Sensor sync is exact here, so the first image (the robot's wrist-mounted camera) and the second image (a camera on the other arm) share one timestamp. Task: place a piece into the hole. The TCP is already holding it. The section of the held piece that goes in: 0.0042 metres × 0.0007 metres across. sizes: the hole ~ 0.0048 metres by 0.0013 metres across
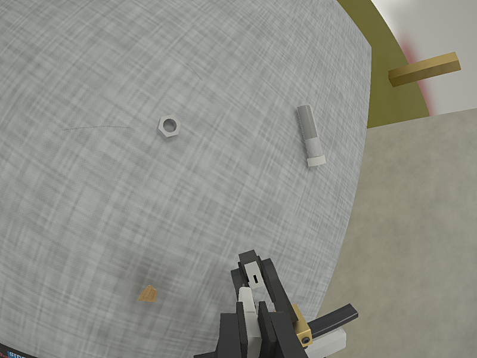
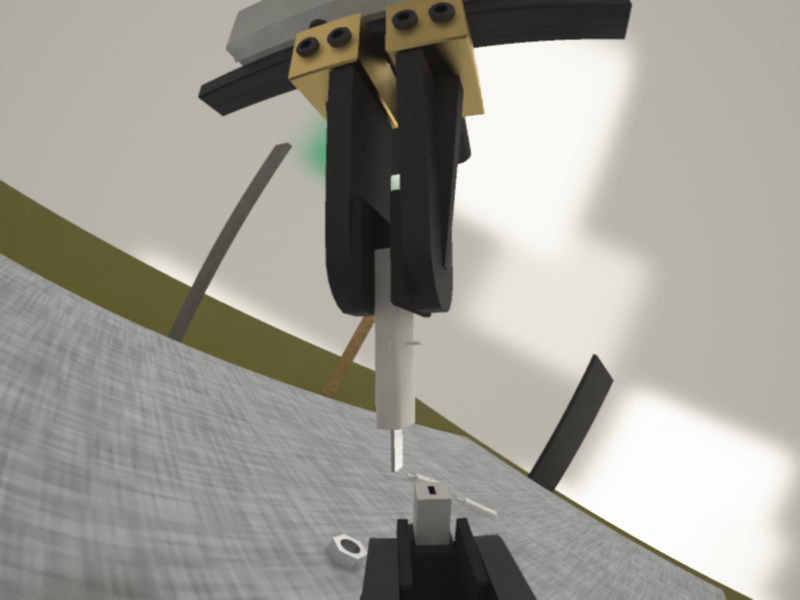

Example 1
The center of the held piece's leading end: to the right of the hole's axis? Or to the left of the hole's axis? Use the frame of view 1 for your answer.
Left
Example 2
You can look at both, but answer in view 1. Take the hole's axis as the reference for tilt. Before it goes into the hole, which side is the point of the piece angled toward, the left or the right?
It's angled toward the right.
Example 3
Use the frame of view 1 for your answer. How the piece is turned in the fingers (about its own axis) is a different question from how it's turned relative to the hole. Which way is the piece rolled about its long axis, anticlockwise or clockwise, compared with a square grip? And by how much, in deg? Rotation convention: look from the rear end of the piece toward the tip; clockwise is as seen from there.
Hard to tell from this view: somewhere between 22° clockwise and 9° anticlockwise. A closer look or another angle would help.
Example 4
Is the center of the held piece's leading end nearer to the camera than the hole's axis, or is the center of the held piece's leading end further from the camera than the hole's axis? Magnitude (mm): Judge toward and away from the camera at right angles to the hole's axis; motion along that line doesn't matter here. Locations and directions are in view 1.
0.1 mm further
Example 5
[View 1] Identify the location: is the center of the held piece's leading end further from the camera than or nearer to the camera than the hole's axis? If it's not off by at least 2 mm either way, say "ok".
ok
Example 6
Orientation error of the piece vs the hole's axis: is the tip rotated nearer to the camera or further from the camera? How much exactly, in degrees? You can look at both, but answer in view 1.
1° further
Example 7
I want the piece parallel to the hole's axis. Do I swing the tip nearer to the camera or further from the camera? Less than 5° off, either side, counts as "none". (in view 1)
none
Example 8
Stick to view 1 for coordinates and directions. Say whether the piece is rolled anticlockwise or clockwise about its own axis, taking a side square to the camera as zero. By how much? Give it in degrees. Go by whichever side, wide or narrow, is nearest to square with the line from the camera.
Hard to tell from this view: probably between 30° clockwise and 2° anticlockwise. A closer look or another angle would help.
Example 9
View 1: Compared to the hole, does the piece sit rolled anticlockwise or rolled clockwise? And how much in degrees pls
Can't tell exactly from this view: somewhere between 27° clockwise and 5° anticlockwise. A closer look or another angle would help.
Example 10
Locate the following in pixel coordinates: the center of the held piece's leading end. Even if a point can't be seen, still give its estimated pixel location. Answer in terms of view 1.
(243, 287)
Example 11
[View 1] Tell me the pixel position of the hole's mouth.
(255, 279)
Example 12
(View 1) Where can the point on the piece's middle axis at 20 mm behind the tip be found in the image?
(246, 311)
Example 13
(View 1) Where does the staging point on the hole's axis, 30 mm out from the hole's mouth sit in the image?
(268, 314)
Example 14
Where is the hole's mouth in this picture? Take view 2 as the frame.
(431, 490)
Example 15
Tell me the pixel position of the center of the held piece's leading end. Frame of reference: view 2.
(397, 469)
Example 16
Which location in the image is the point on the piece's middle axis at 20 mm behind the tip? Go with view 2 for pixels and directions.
(395, 366)
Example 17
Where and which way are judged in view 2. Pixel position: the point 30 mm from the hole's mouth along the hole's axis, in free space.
(435, 337)
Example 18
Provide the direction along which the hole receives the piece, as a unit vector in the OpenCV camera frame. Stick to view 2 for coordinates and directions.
[-0.02, 0.99, -0.14]
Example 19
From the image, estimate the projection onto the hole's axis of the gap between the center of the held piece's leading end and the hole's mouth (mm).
4.4
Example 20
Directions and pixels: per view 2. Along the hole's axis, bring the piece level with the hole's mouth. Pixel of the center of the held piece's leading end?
(396, 490)
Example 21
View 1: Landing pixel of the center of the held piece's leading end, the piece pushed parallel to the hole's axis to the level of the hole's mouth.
(242, 283)
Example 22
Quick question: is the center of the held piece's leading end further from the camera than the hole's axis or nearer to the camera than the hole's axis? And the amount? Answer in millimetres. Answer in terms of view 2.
0.4 mm nearer
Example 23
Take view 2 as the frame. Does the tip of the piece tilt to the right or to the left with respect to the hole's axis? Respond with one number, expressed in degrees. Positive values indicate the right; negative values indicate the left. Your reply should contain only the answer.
2
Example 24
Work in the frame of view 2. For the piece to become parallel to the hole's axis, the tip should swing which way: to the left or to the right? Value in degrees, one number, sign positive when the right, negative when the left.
-2
